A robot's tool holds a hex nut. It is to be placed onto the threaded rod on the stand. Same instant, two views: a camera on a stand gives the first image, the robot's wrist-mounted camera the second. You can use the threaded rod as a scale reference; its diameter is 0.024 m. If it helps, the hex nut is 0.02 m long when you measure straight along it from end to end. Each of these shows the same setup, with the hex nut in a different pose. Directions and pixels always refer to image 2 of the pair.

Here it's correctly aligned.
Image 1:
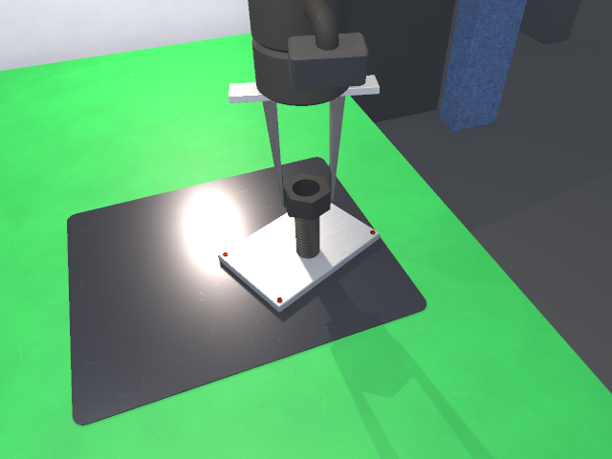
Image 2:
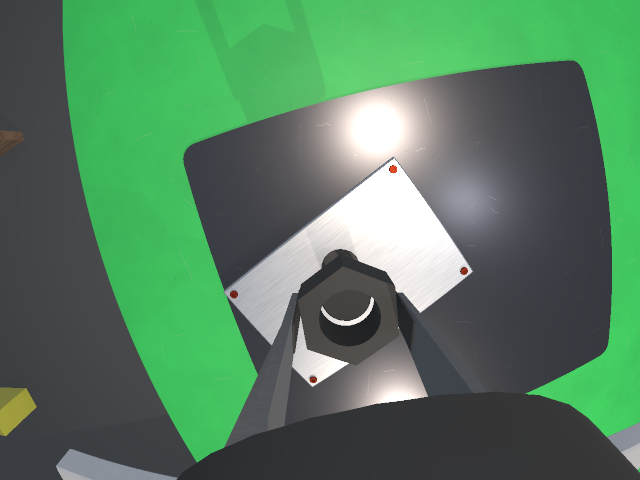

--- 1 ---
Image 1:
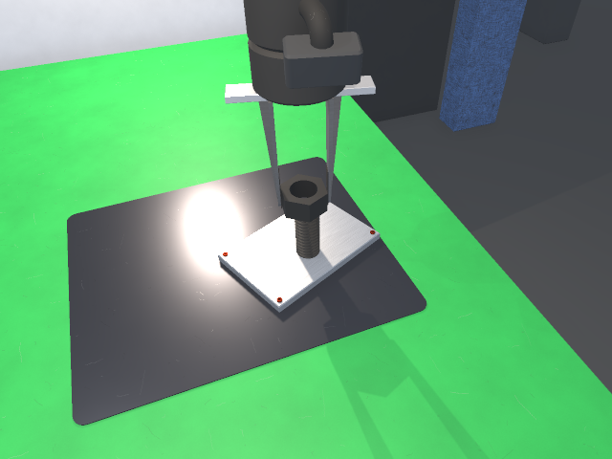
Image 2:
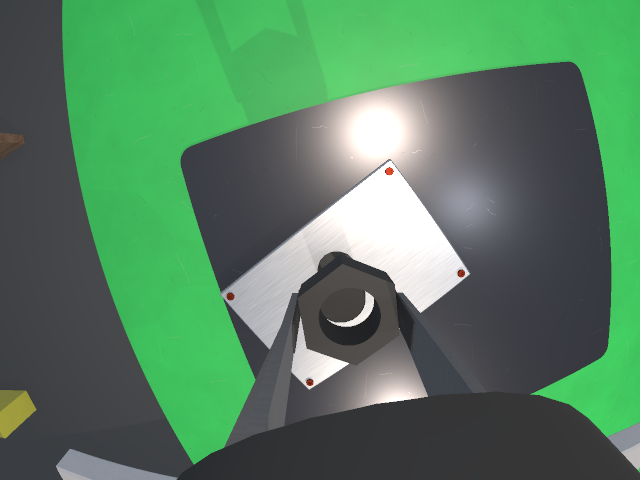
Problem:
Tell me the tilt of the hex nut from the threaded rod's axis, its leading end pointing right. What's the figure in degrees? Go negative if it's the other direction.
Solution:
0

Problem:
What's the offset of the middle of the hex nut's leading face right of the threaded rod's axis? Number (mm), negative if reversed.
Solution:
+2.6
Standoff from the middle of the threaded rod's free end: 2.2 mm

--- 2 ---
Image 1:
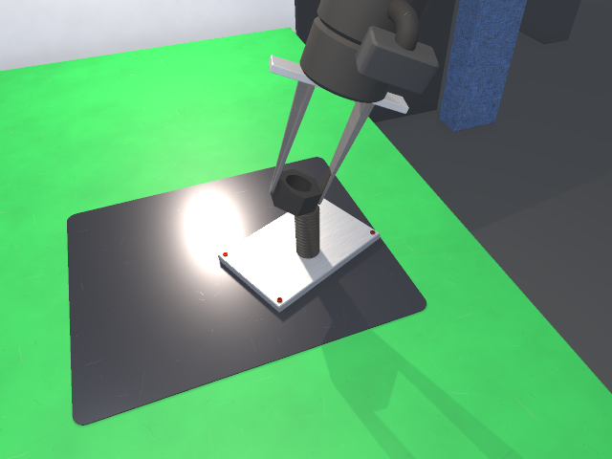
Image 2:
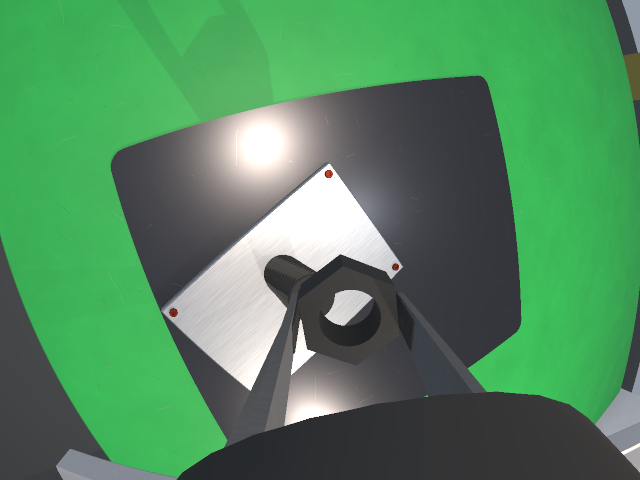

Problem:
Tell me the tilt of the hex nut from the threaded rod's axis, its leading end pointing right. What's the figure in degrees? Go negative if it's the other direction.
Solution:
+21

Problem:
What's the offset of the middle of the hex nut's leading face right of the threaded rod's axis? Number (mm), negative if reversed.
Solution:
+13.3
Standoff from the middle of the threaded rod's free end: 8.7 mm

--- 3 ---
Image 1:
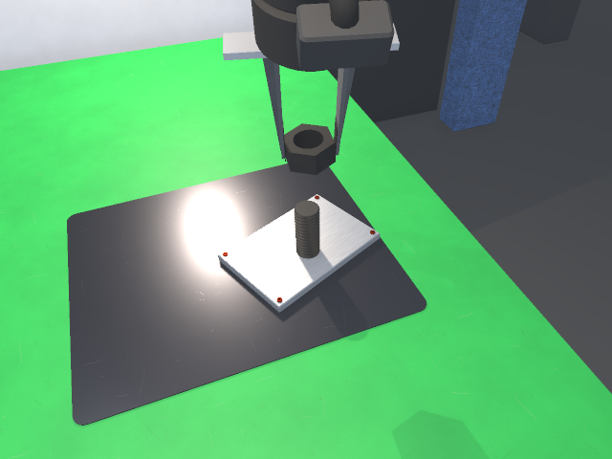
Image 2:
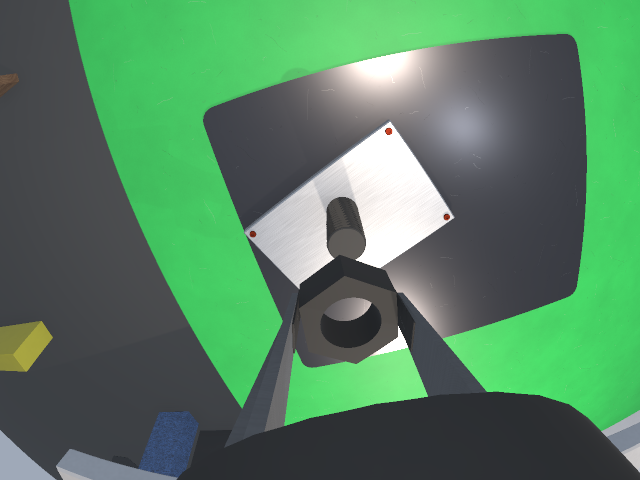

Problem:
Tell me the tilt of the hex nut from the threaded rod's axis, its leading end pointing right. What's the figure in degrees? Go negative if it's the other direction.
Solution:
-4

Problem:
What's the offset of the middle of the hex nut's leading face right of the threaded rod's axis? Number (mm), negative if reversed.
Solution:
-3.7

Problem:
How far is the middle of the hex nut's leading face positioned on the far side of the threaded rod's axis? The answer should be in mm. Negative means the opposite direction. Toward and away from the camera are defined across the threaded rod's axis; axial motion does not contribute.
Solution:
-1.2
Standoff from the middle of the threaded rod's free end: 54.0 mm

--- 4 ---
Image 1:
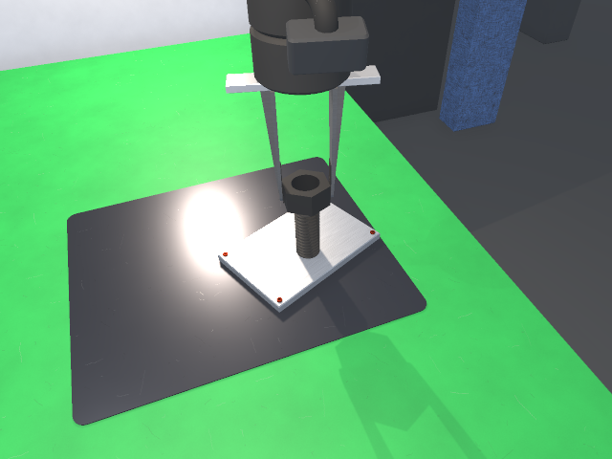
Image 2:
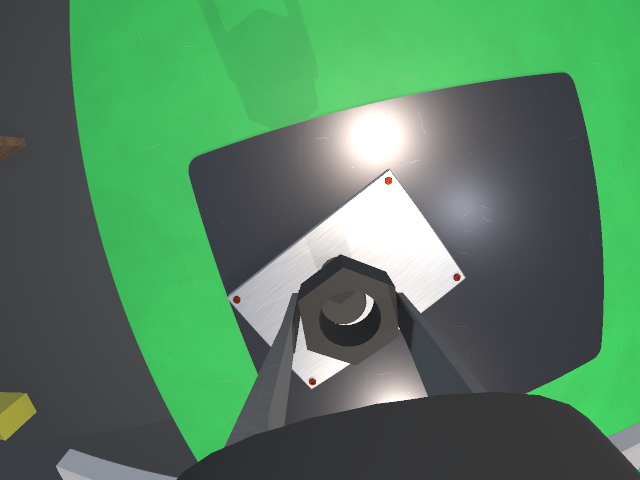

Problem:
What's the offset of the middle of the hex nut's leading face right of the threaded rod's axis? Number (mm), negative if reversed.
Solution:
+1.8

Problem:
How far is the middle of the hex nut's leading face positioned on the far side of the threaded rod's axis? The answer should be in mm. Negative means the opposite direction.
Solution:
-5.5
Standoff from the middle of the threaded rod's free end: 12.0 mm
